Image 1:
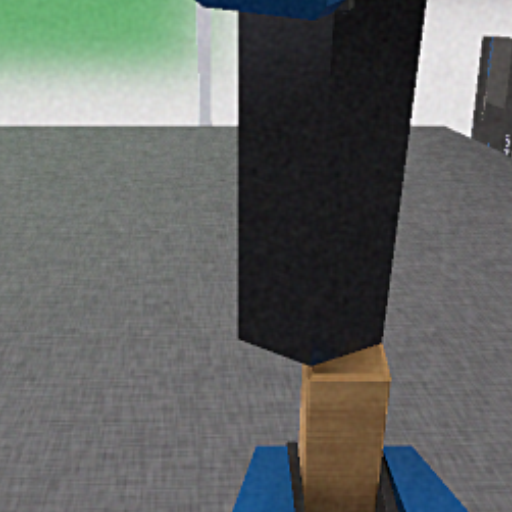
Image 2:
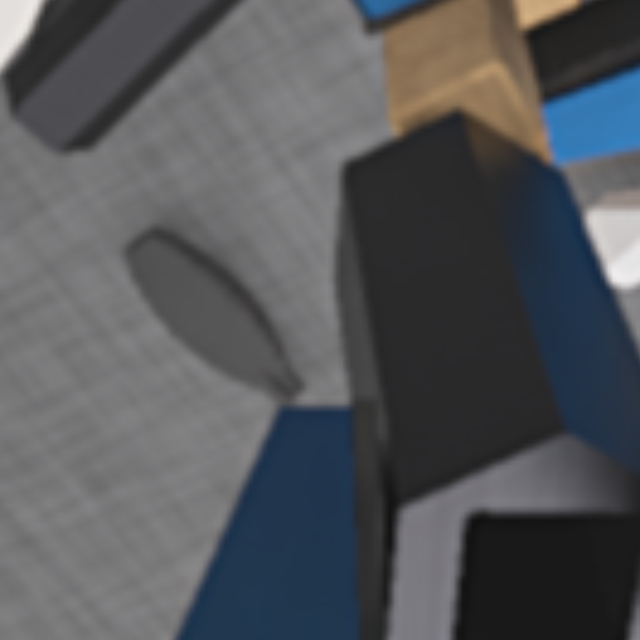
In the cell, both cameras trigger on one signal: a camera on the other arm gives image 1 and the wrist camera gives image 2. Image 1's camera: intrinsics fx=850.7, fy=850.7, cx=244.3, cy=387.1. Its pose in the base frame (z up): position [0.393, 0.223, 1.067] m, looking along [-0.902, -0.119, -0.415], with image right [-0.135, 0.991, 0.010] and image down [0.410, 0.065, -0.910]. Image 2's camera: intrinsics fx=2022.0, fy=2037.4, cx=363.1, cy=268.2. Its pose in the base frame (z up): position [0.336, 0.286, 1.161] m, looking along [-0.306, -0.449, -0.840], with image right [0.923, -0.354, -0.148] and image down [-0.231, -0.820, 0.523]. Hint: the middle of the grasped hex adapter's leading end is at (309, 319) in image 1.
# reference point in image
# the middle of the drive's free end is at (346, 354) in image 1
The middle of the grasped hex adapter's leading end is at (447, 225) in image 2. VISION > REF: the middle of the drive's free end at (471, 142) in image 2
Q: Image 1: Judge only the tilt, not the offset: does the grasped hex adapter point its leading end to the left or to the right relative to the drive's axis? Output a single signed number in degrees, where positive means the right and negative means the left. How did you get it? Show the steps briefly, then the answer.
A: Leading end at (309, 319)
30 mm back along its center line: (325, 65)
If it were straight, that would be at (322, 59)
The difference has a component of 3.8 px to the right
At about 10.18 px/mm, that's 3.8 / 10.18 = 0.4 mm
Its tail end leans asin(0.4 / 30) = 1° that way, so its leading end points to the left
=> -1
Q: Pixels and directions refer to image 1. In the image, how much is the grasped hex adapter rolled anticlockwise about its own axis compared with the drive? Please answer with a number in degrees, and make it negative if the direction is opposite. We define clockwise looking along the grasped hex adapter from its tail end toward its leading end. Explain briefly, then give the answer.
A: Across its leading end, its midline runs from (245, 297) to (377, 343)
Matched to the drive, that would run from (234, 319) to (384, 320)
So it's rolled about 33° clockwise
=> -33
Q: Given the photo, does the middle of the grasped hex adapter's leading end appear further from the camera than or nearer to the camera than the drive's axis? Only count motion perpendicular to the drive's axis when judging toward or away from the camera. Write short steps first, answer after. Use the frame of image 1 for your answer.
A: Image 1: leading end at (309, 319), drive at (346, 354)
Image 2: leading end at (447, 225), drive at (471, 142)
Let g be the gap along the axis, d the offset away from image 1's camera, and s the offset to the right in image 1
s ≈ -4.6 mm
In image 1 it looks 3.8 mm out along the axis: 0.84 g + 0.54 d + 0.01 s = 3.8
In image 2 it looks -2.8 mm across the axis (right is positive): -0.98 d - 0.21 s = -2.8
Solving: g = 2.1 mm, d = 3.8 mm
=> Further
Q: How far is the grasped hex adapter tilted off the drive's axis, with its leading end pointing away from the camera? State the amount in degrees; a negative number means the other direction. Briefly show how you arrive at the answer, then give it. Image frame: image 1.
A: If it were straight, the grasped hex adapter would be seen about 60° from end-on
It's seen about 56° from end-on
Its tail end leans 60 - 56 = 4° nearer to the camera, so its leading end points further from the camera
=> 4
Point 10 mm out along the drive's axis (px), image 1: (352, 277)
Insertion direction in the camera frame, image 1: [0.00, 0.82, 0.57]
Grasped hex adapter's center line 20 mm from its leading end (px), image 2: (481, 350)
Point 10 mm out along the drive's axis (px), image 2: (481, 201)
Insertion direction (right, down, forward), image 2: [-0.02, -0.46, 0.89]
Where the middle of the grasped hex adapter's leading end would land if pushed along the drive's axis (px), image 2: (445, 213)
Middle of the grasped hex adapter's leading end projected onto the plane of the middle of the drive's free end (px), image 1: (308, 334)
